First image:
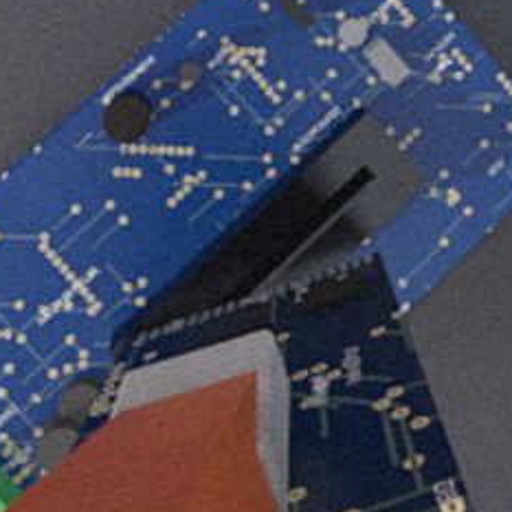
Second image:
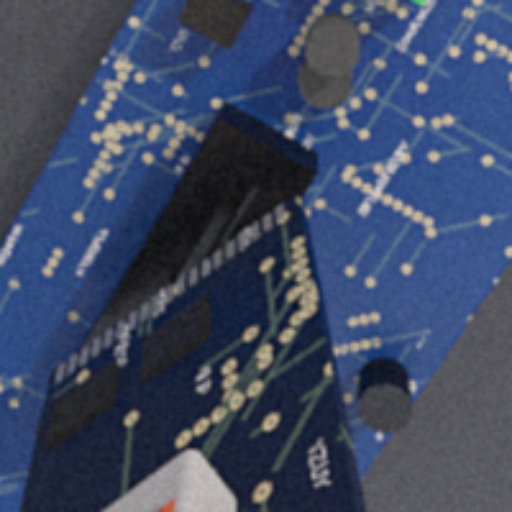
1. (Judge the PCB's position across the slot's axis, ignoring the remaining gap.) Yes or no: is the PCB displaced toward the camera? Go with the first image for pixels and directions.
No
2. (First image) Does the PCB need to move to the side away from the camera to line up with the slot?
No
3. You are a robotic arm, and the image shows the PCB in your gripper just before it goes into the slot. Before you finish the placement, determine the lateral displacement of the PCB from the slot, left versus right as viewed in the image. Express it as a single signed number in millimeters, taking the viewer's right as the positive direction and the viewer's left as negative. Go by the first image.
-3.8 mm
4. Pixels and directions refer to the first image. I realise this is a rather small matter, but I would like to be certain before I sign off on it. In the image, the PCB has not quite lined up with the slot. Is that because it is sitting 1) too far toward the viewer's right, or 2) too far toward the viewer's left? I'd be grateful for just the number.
2
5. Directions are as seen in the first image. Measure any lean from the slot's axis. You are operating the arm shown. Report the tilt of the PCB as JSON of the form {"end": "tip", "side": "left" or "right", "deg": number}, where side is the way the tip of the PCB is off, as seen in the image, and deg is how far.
{"end": "tip", "side": "right", "deg": 5}
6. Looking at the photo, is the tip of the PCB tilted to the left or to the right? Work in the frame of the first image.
To the right.
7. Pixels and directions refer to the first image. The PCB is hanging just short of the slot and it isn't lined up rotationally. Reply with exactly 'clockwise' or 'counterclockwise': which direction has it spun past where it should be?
clockwise
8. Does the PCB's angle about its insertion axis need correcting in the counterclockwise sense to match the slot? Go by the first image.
Yes.
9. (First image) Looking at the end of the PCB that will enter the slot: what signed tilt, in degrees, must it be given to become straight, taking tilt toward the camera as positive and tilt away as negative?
6°
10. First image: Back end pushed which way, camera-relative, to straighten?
Away from the camera.
